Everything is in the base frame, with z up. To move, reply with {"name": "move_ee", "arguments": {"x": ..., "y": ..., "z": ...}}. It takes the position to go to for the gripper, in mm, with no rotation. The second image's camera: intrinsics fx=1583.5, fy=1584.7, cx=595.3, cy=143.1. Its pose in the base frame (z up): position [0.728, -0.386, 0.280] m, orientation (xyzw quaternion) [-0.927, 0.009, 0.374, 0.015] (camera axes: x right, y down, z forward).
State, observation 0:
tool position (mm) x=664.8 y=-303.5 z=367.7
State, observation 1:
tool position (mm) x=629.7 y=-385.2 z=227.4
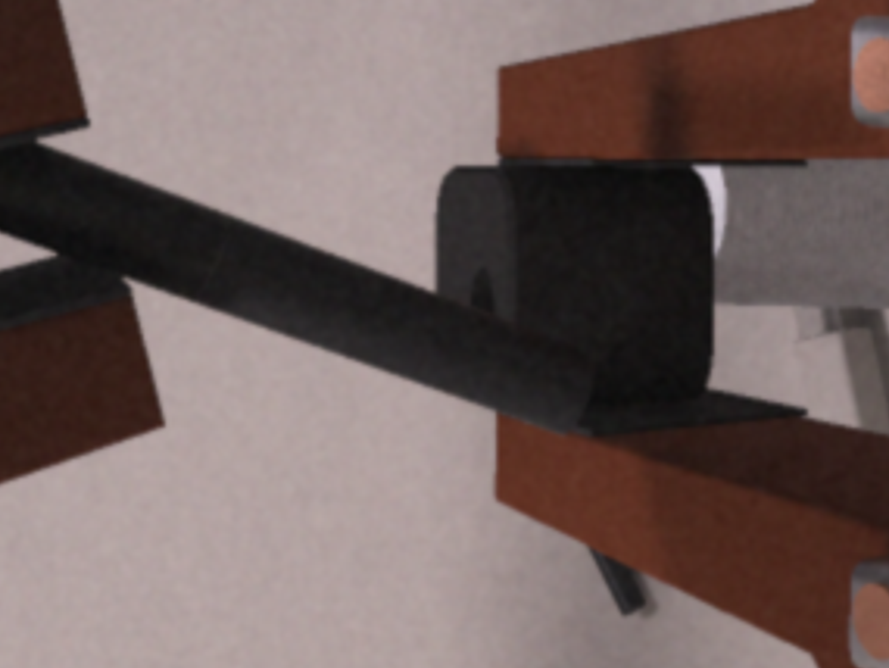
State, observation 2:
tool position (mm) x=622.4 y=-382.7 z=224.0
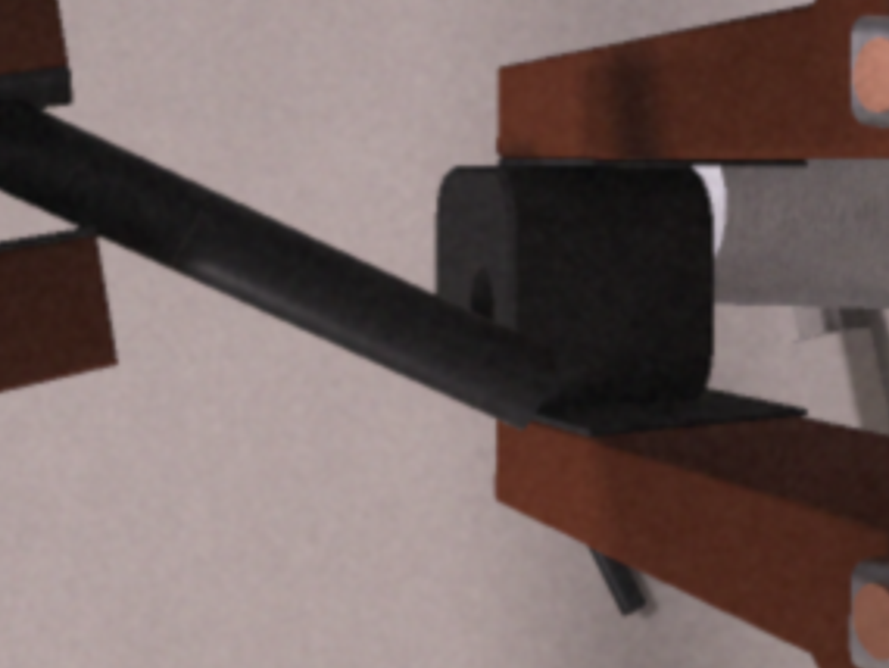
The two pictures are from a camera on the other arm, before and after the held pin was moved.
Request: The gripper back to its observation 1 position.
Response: {"name": "move_ee", "arguments": {"x": 629.7, "y": -385.2, "z": 227.4}}
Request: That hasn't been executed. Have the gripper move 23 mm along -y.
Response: {"name": "move_ee", "arguments": {"x": 622.4, "y": -405.7, "z": 224.0}}
